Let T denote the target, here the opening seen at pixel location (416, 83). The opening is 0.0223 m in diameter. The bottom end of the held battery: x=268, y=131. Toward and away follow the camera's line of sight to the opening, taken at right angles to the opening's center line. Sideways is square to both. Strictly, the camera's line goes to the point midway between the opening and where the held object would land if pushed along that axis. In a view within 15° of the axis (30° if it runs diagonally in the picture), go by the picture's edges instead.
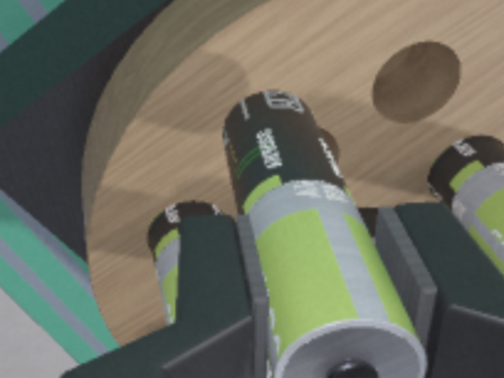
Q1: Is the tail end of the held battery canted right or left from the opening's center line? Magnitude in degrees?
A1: left, 4 degrees
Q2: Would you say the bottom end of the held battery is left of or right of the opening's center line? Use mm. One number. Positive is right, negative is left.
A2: -33.2
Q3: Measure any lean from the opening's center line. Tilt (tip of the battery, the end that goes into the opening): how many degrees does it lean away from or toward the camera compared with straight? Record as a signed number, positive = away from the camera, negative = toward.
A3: 6°
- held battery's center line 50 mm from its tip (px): x=317, y=279
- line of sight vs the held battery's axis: 31 degrees
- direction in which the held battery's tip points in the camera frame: [0.00, -0.51, 0.86]
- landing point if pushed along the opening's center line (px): x=255, y=108
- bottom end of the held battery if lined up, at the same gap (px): x=438, y=105
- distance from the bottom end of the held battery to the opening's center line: 40.0 mm
